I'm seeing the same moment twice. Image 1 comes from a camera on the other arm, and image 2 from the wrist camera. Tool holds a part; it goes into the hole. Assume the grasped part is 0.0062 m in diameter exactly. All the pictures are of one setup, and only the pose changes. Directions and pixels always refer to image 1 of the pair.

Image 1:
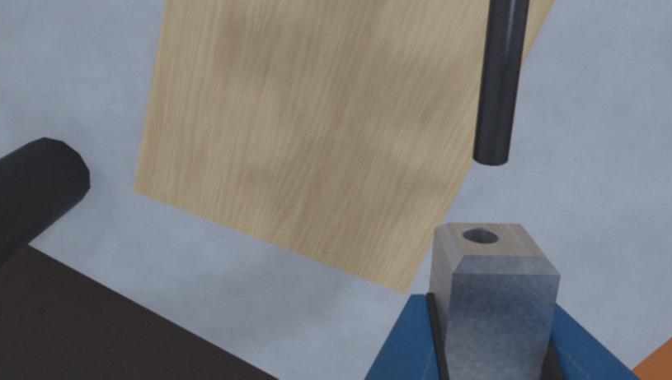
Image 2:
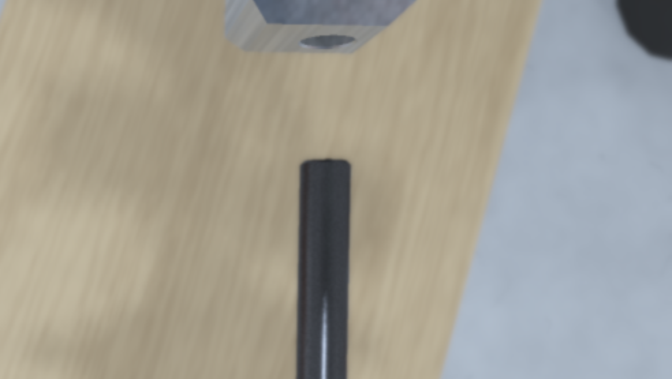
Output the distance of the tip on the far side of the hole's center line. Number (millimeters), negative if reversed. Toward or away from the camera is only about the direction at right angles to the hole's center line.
0.0
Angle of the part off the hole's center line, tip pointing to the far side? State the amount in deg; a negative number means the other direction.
0

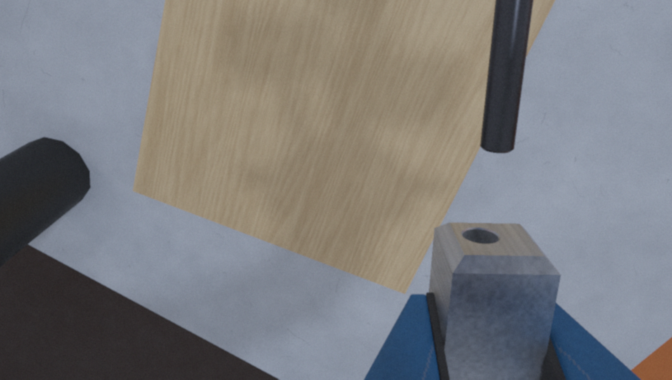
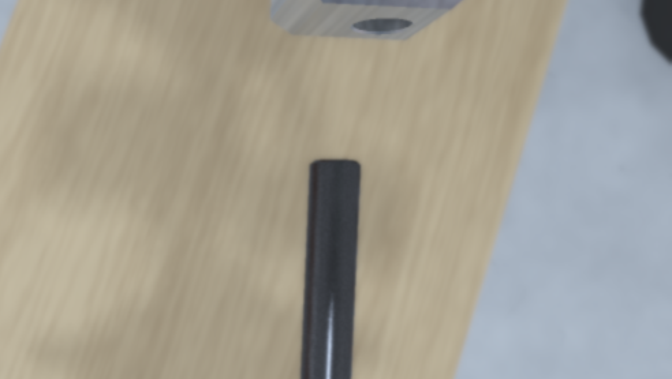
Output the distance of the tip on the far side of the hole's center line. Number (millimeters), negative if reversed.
6.8
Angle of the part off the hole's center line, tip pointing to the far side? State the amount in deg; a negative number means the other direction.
0

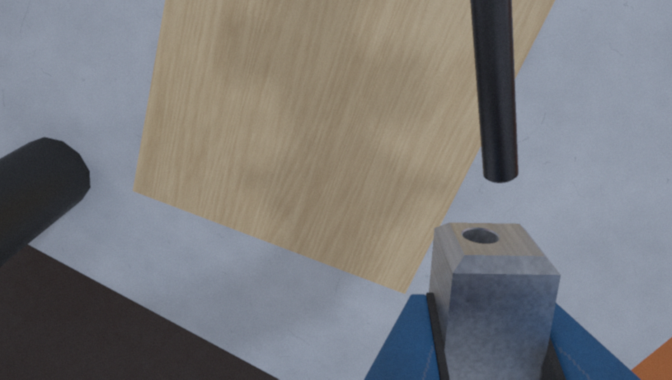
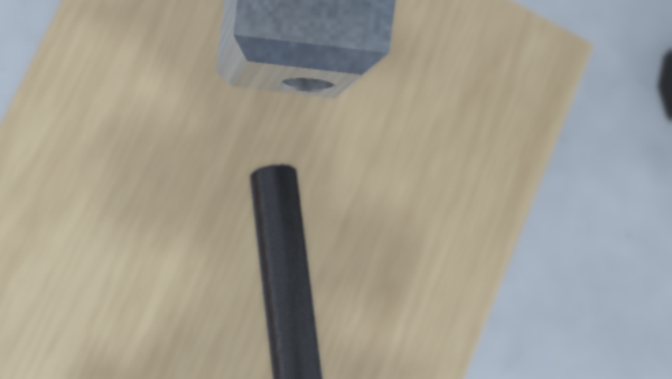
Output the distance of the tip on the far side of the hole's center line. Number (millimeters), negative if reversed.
2.6
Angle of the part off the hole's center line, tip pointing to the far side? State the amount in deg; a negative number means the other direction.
12

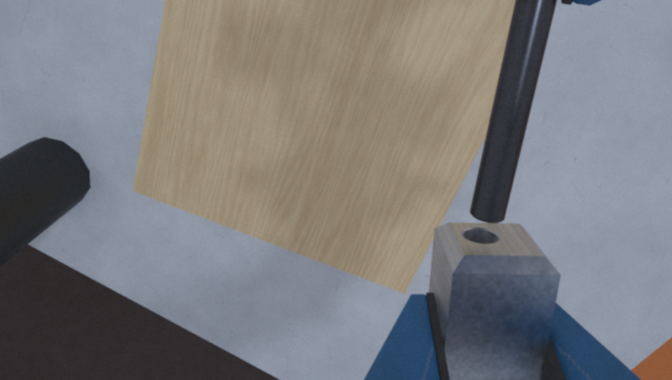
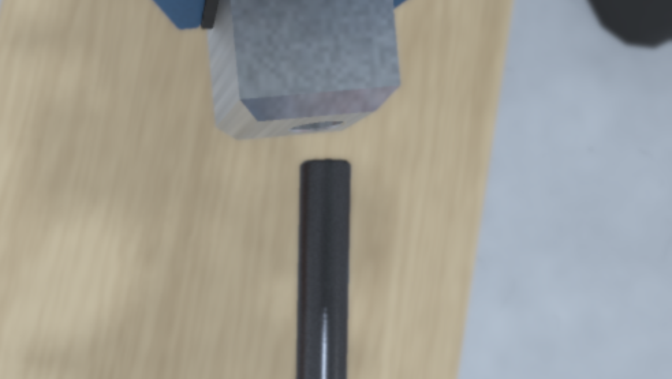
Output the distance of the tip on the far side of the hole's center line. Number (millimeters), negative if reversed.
-2.1
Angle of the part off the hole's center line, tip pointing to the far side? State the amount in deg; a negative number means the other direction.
-3

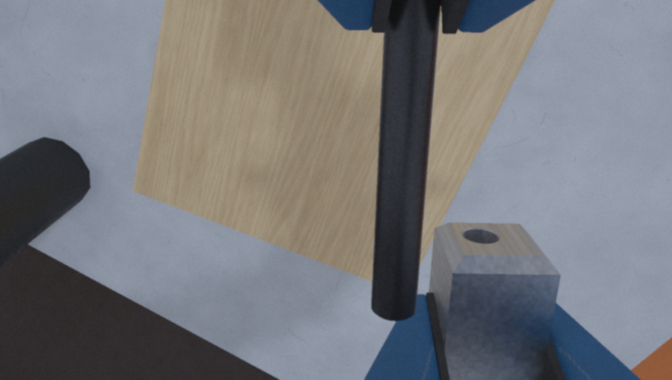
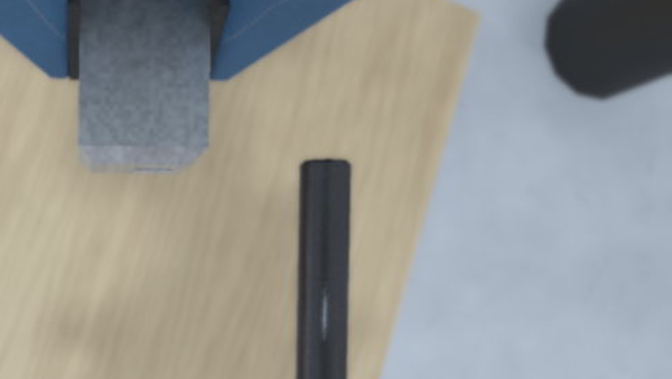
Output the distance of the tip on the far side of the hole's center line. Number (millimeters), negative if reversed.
-30.7
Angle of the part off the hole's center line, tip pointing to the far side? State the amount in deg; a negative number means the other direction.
0
